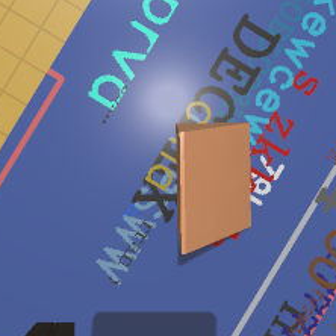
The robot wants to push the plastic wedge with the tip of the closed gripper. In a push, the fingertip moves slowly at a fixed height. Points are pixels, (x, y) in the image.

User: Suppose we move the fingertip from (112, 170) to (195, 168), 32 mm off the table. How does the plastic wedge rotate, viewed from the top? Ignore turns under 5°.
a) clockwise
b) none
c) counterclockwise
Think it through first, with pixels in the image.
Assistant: In the image, it goes mostly right.
The center of mass is at (205, 180). Projected to the push's height, it's at (208, 186).
The push's line passes above the center of mass.
Pushing right, above the center of mass, turns it clockwise.
Answer: a
